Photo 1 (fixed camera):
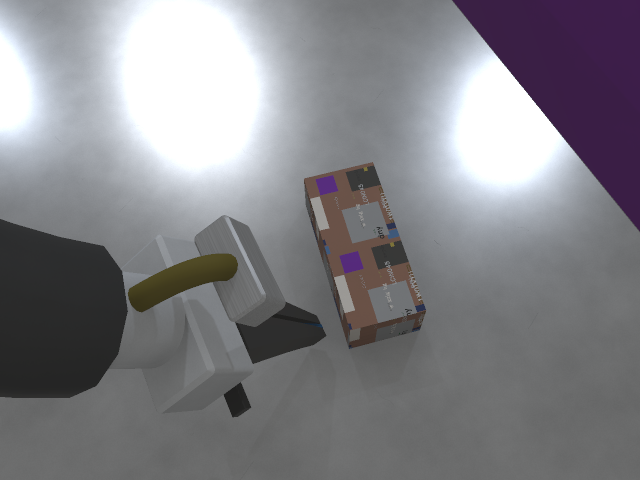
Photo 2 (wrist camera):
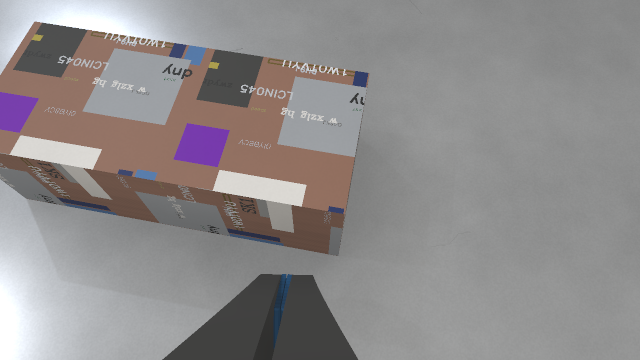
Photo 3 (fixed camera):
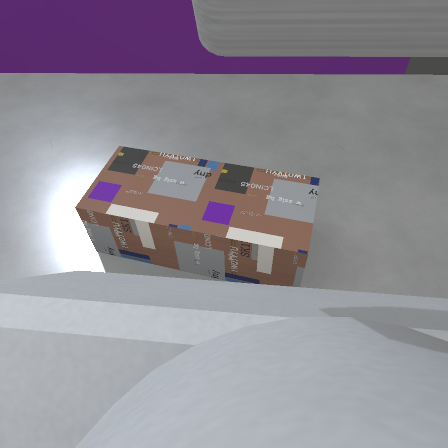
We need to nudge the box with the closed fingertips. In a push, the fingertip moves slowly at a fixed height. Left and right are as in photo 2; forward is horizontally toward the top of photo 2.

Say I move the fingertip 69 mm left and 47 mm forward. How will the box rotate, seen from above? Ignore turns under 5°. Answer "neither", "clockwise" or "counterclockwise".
clockwise

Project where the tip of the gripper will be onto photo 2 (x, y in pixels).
[110, 168]

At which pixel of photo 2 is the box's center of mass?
[187, 139]

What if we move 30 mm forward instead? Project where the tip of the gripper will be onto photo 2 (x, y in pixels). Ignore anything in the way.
[289, 209]
